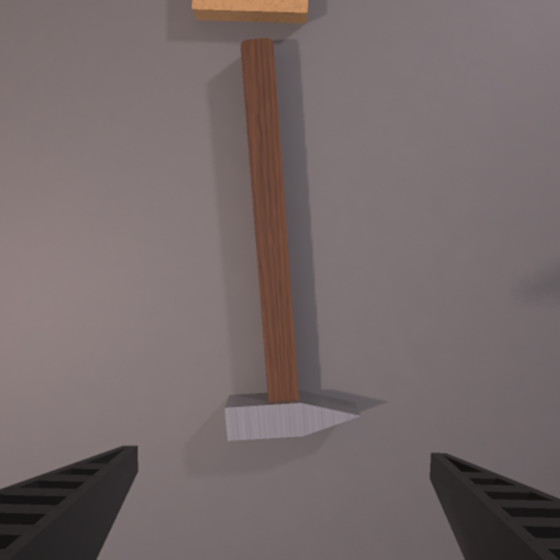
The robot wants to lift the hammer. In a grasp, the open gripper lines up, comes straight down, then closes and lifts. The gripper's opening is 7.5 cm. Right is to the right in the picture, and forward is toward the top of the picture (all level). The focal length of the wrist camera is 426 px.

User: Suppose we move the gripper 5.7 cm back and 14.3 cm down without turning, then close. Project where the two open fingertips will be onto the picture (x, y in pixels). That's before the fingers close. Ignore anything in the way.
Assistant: (223, 426) and (347, 428)

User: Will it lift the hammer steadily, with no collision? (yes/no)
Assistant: no
